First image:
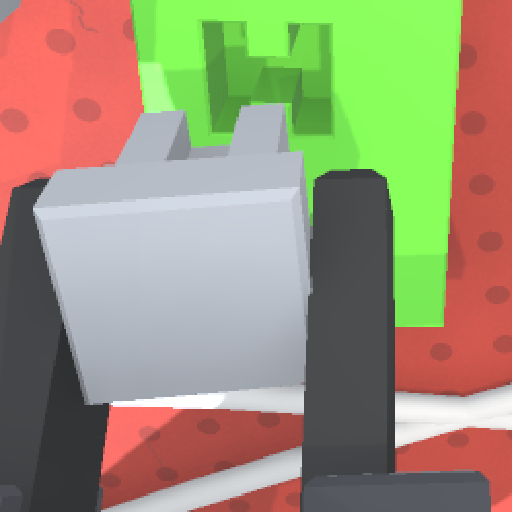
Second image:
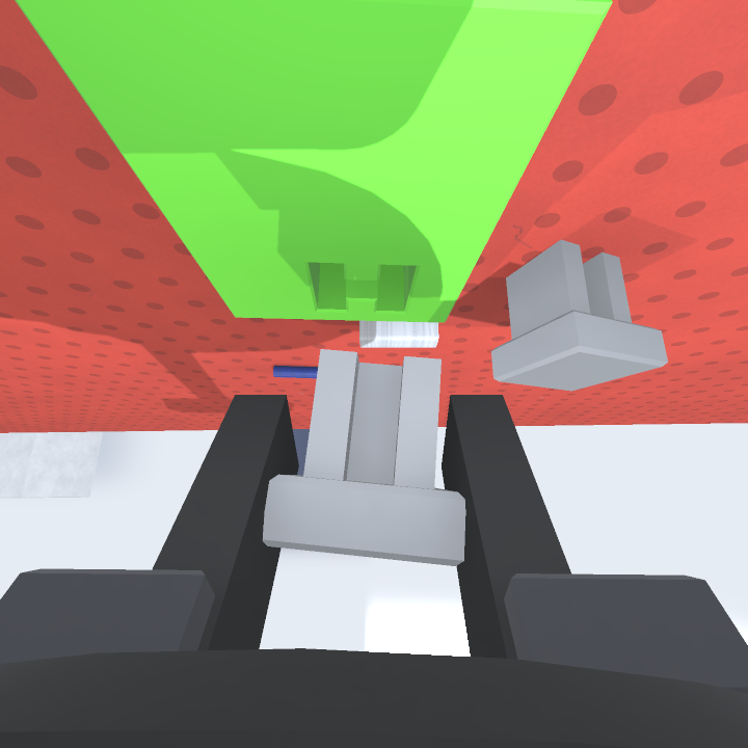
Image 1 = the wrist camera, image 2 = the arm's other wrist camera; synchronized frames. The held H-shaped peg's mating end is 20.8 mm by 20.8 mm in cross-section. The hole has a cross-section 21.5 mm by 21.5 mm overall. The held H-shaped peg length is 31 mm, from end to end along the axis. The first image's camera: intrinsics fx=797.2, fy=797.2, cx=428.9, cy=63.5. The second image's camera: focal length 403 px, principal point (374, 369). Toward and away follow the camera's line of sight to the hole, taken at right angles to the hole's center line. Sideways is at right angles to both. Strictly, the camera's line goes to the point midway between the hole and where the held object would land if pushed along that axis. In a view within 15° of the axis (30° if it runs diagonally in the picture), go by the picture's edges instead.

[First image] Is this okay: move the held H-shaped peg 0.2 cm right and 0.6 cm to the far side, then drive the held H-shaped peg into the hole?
Not yet. That move goes the wrong way. Tilt the held H-shaped peg's tail end 4 deg left and 4 deg to the far side, pivoting on its tip. Roll it 4 deg clockwise, as seen from its tail end. Move the held H-shaped peg 0.2 cm right and 0.6 cm to the near side. Then guide it straight in.
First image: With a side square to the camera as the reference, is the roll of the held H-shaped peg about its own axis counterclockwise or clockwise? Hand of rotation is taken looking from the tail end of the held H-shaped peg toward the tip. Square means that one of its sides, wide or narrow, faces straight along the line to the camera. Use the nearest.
Counterclockwise
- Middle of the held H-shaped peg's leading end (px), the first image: (222, 168)
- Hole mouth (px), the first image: (268, 81)
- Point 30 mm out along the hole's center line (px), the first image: (232, 179)
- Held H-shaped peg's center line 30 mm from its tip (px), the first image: (188, 298)
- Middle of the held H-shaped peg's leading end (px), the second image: (380, 369)
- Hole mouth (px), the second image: (361, 291)
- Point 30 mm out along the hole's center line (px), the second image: (359, 426)
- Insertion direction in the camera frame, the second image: [0.01, -0.96, 0.29]
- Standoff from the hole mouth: 2.0 cm
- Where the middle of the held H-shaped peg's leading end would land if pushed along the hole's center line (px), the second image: (381, 280)
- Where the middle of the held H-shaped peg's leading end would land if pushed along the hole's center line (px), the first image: (246, 107)
